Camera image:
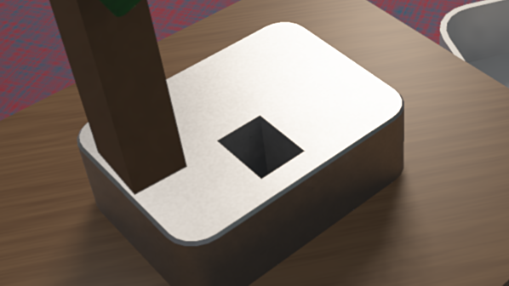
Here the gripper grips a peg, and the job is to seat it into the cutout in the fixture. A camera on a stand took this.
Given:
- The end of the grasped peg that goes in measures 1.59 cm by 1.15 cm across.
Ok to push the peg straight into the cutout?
Not yet. Twist the peg 3.8° counterclockwise, as seen from its top. Shift the peg 24.8 mm right and 14.3 mm to the far side. Then guide it straight in.
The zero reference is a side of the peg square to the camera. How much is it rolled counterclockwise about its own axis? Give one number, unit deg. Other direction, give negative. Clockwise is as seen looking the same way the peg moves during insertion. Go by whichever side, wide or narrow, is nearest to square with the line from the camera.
17.5
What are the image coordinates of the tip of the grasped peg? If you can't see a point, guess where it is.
(142, 161)
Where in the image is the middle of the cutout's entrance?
(260, 145)
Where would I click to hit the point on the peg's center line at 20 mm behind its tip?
(121, 85)
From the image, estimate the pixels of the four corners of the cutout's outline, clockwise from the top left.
(216, 140), (260, 114), (305, 151), (261, 179)
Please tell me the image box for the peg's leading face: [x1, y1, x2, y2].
[103, 132, 183, 193]
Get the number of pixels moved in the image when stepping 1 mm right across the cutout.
4.4
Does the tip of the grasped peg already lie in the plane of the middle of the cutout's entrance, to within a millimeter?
No
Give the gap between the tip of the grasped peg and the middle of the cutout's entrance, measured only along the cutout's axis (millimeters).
16.4
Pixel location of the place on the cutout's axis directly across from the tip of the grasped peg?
(253, 92)
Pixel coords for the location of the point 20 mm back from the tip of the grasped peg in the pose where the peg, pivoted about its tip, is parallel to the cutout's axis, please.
(123, 86)
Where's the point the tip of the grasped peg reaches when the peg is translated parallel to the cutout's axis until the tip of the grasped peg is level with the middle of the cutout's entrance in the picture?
(156, 215)
